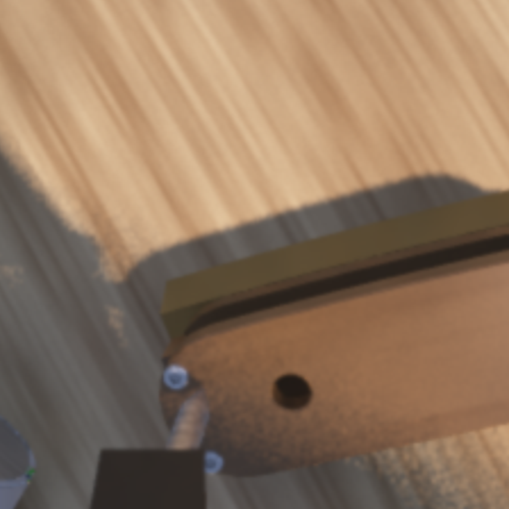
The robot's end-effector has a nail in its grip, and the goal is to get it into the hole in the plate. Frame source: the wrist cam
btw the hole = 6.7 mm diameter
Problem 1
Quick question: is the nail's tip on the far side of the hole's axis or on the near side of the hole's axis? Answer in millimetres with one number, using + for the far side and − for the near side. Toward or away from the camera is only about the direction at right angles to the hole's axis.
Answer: 3.9
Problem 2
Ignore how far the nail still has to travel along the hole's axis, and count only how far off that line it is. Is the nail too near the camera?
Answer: No
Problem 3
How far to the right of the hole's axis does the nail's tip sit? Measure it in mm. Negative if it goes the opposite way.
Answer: -14.3
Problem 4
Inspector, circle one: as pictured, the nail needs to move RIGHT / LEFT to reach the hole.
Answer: Right
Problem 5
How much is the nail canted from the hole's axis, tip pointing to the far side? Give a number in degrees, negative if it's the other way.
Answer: -5
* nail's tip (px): (203, 389)
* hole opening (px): (291, 393)
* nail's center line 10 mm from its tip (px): (191, 421)
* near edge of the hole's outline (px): (297, 376)
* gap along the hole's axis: 1.3 mm
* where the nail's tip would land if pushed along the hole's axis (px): (204, 385)
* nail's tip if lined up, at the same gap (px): (290, 396)
